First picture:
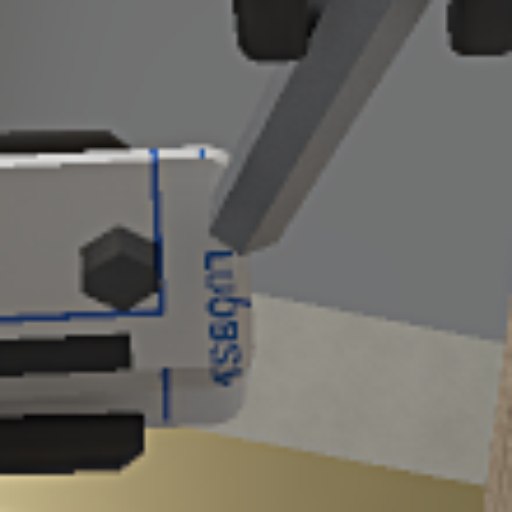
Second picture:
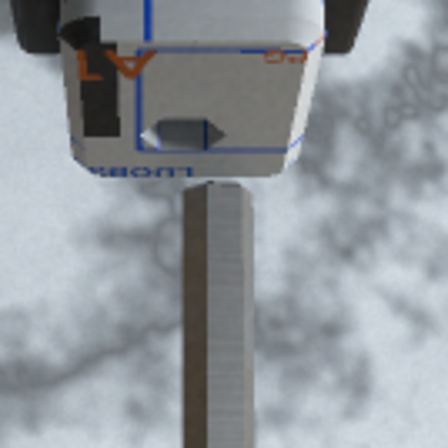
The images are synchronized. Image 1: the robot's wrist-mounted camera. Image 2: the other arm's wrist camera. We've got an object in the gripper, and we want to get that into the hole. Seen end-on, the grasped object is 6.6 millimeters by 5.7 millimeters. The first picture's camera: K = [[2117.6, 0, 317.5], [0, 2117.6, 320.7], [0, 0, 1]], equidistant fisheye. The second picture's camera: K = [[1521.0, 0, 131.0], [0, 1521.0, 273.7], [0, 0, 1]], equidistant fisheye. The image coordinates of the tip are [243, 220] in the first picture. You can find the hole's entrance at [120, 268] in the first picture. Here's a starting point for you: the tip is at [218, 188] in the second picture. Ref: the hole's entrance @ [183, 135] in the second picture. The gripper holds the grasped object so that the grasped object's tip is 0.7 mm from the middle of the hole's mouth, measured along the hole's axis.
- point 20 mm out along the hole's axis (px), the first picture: [116, 190]
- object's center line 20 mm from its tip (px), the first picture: [291, 136]
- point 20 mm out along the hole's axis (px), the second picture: [185, 359]
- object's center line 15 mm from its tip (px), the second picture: [218, 350]
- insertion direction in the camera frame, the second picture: [0.00, -0.94, 0.33]
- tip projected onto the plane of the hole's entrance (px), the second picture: [217, 181]
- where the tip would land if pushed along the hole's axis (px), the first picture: [243, 222]
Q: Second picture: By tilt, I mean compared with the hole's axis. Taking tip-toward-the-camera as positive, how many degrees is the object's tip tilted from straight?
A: 8 degrees
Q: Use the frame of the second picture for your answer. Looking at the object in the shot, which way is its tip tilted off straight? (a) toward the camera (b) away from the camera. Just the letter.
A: a
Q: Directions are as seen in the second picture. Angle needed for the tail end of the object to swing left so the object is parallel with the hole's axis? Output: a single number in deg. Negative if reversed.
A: -1
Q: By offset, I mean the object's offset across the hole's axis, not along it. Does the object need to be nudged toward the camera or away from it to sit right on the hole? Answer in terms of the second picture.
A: Toward it
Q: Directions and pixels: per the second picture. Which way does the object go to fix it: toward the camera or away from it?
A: Toward the camera, 10.3 mm.
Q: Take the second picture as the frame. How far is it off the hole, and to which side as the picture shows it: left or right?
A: 3.0 mm to the right
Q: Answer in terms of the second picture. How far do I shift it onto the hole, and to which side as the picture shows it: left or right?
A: 3.0 mm to the left
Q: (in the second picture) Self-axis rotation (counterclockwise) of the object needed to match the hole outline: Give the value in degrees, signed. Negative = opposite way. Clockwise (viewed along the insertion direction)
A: +9
